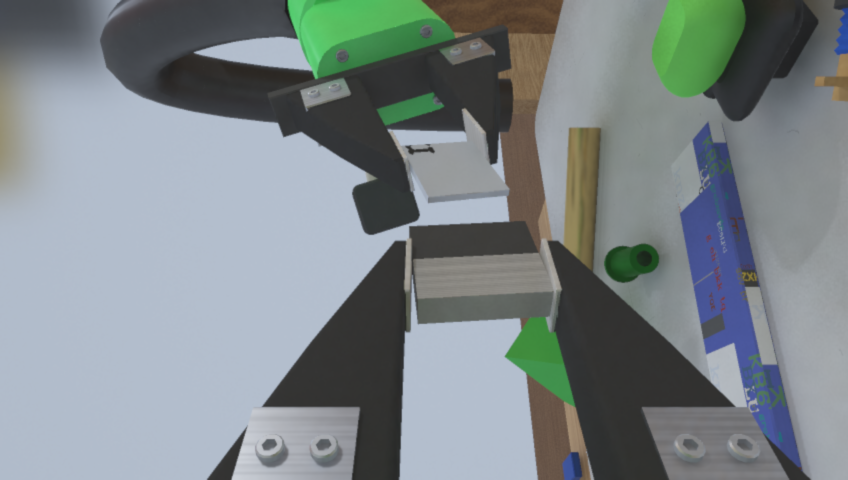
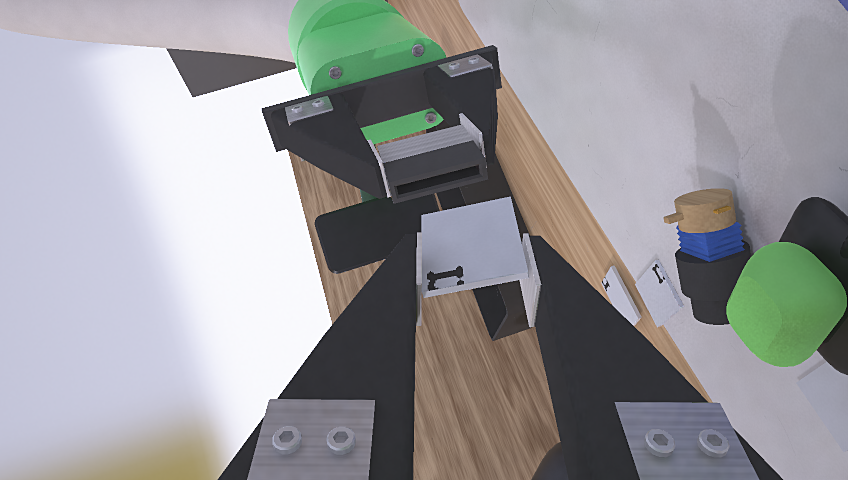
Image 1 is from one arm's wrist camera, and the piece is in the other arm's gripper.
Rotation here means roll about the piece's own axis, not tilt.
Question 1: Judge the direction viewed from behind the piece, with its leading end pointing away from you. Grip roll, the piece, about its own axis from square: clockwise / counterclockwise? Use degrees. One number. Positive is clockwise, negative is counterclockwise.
-15
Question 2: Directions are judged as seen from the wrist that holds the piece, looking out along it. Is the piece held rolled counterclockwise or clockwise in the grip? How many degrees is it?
counterclockwise, 15°
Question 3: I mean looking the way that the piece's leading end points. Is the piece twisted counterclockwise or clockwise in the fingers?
counterclockwise
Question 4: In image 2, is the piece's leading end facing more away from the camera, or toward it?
away
